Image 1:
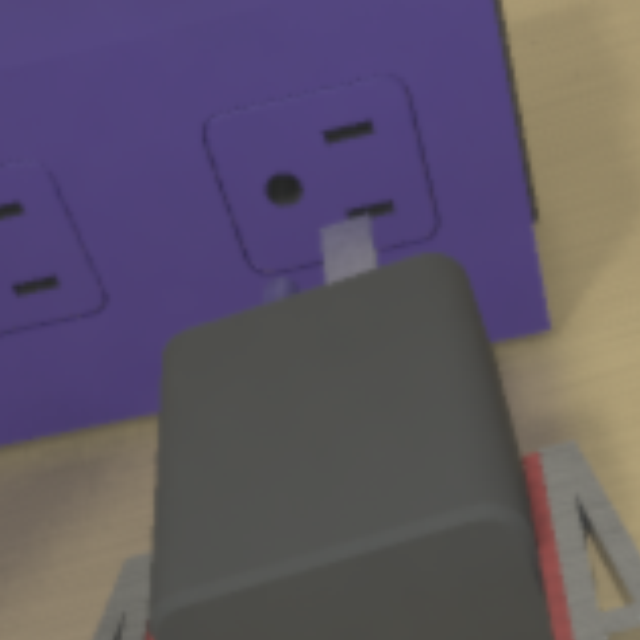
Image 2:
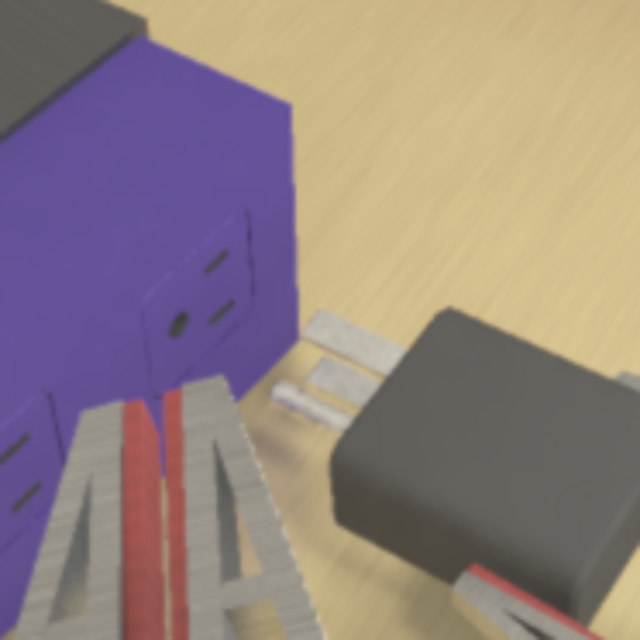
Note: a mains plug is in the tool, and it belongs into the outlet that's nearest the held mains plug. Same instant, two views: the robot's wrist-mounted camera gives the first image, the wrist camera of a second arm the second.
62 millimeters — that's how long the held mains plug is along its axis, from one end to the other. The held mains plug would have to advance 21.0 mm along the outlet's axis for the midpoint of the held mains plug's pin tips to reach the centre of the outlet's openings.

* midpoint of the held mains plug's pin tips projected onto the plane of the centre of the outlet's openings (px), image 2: (199, 314)

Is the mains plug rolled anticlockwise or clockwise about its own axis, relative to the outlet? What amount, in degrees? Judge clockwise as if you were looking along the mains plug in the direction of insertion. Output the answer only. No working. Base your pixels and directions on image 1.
anticlockwise, 5°

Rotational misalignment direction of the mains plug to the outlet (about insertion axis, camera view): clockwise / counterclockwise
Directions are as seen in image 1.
counterclockwise
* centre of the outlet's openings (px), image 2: (200, 305)
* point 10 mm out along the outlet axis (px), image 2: (245, 329)

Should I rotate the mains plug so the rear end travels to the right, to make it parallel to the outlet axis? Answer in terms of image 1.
no

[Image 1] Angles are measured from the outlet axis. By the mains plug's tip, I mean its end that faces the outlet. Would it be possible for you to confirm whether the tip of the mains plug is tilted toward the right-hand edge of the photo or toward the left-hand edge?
It is tilted toward the left-hand edge.
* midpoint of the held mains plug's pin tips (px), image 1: (324, 277)
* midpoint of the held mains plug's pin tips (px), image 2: (295, 367)
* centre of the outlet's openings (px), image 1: (324, 180)
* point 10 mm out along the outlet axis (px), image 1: (324, 218)
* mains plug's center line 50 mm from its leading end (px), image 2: (562, 498)
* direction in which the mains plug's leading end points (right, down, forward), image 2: [-0.81, -0.41, 0.42]
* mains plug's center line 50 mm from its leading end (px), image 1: (352, 548)

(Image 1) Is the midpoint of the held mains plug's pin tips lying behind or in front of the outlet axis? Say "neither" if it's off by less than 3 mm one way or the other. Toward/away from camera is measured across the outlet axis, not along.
neither

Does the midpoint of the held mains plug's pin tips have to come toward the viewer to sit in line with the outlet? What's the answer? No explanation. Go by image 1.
yes

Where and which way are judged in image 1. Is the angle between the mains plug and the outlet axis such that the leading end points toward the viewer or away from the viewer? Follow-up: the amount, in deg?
away, 1°
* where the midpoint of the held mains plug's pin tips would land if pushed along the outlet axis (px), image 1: (323, 193)
